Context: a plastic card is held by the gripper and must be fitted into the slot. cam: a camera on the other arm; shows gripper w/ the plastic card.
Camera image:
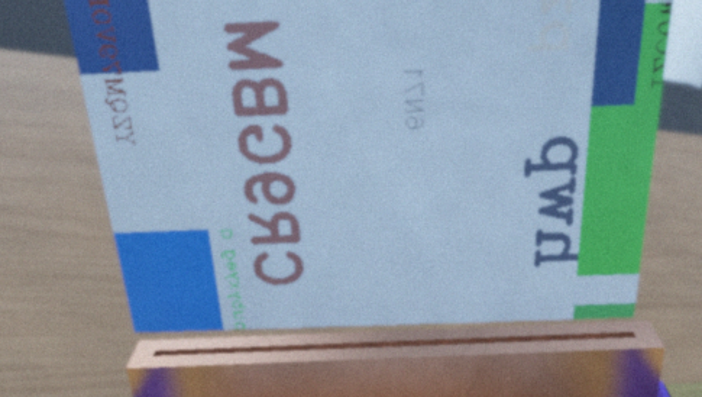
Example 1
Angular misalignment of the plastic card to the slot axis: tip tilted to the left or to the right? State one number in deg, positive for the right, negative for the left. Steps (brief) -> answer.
Tip at (380, 324)
30 mm back along its center line: (366, 34)
If it were straight, that would be at (366, 34)
The difference has a component of 0.0 px to the right
At about 11.0 px/mm, that's 0.0 / 11.0 = 0.0 mm
Its back end leans asin(0.0 / 30) = 0° that way
So: 0
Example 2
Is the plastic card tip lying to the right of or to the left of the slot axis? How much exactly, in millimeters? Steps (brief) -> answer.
Tip at (380, 324), slot at (391, 344)
Gap along the axis ≈ 3.8 mm
Pushed straight in, it lands at (381, 354)
Its miss has a component of 10.5 px to the left
Scale that way ≈ 8.93 px/mm
Offset = 10.5 / 8.93 = 1.2 mm
So: left, 1.2 mm
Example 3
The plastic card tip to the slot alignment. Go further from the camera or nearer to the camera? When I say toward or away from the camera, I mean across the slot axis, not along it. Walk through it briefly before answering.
Tip at (380, 324), slot at (391, 344)
Gap along the axis ≈ 3.8 mm
Pushed straight in, it lands at (381, 354)
Its miss has a component of 9.7 px nearer to the camera
Scale that way ≈ 4.5 px/mm
Offset = 9.7 / 4.5 = 2.2 mm
So: further
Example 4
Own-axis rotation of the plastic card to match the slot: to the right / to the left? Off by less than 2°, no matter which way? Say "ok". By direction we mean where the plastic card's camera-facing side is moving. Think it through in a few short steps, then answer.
Across its tip, its midline runs from (148, 331) to (619, 316)
Matched to the slot, that would run from (147, 333) to (618, 314)
So it's rolled about 1° to the left
So: ok
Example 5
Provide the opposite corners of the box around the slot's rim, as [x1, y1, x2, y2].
[160, 331, 627, 356]
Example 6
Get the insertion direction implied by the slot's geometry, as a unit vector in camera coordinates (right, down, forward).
[0.05, 0.86, 0.50]
